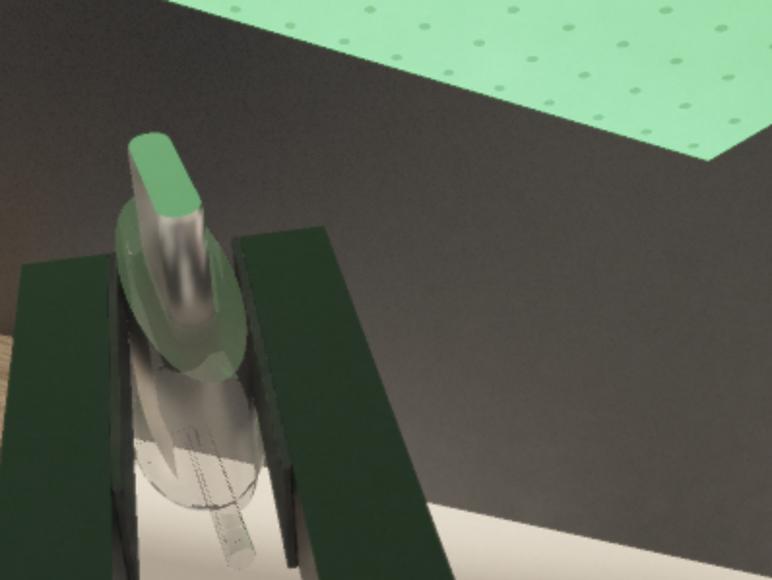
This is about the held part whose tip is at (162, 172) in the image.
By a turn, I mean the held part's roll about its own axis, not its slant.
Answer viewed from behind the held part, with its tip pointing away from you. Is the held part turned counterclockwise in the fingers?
No

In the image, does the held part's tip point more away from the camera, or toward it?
Toward
